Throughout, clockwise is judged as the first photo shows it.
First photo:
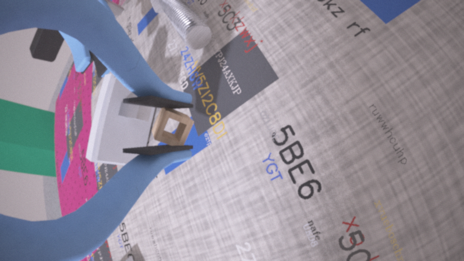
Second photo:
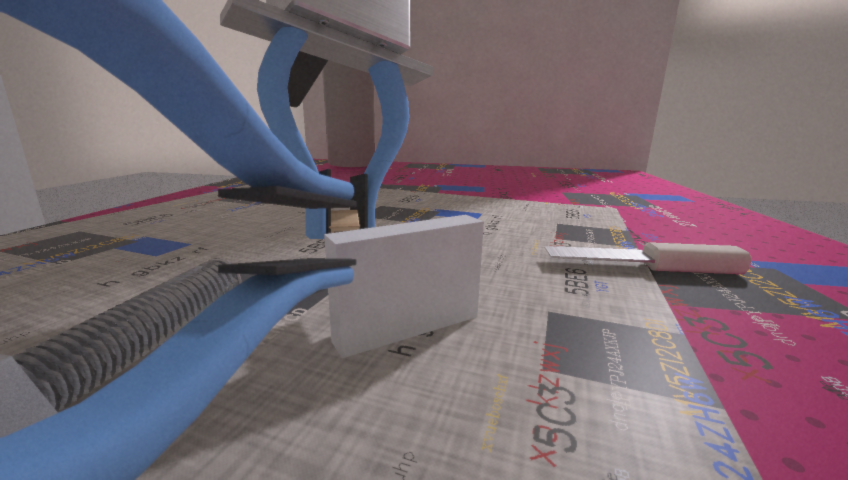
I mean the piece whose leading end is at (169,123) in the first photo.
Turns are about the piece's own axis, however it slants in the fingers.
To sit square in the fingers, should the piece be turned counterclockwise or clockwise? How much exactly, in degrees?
counterclockwise, 20°

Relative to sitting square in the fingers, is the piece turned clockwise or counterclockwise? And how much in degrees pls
clockwise, 20°
